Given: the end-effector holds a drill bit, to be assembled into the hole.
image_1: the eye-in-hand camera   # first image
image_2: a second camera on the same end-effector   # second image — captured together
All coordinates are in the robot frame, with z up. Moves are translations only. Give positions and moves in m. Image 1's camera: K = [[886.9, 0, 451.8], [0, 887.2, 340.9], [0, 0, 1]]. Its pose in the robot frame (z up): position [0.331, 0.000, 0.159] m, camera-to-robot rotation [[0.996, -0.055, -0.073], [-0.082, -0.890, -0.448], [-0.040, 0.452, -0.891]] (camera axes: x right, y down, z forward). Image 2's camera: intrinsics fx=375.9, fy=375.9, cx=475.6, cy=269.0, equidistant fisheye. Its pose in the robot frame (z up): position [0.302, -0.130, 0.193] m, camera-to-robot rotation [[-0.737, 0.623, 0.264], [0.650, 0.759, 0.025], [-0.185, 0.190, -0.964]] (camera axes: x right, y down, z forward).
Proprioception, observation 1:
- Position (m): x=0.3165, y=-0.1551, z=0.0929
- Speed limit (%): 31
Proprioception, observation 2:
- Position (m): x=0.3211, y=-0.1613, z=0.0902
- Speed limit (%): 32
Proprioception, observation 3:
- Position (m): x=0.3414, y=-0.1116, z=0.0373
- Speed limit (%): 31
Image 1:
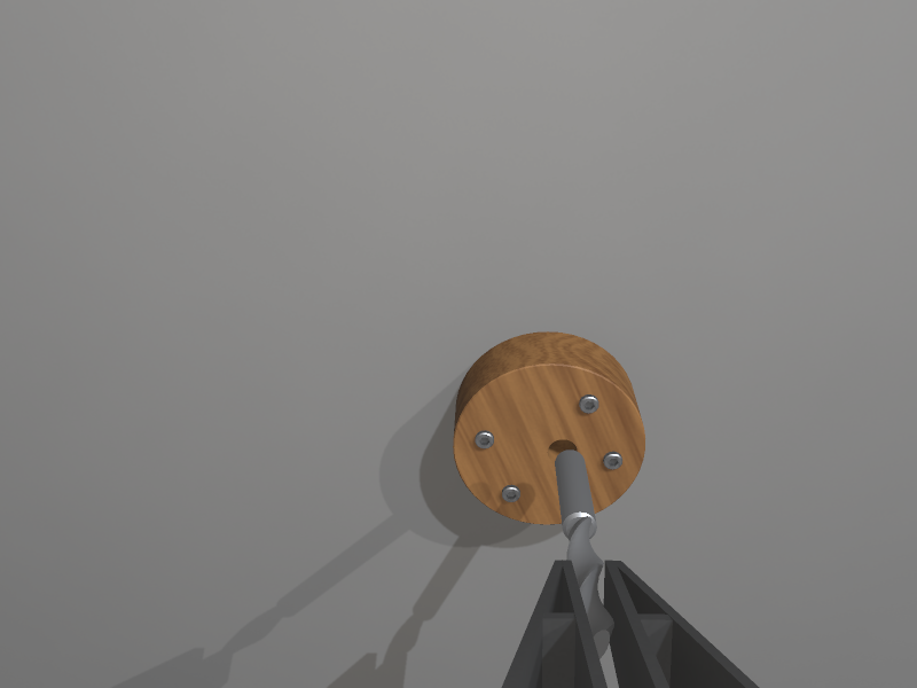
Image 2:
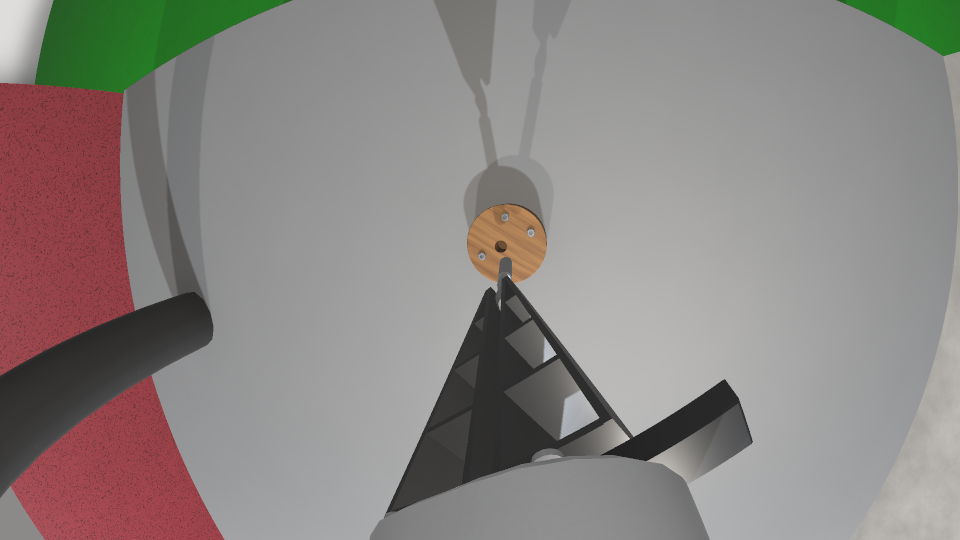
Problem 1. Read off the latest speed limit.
31%

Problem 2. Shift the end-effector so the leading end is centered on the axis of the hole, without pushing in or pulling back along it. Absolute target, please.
x=0.3407, y=-0.1198, z=0.0373

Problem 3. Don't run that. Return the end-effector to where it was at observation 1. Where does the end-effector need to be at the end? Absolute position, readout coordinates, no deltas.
x=0.3165, y=-0.1551, z=0.0929

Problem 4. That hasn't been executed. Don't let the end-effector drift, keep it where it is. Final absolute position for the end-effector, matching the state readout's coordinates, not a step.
x=0.3414, y=-0.1116, z=0.0373
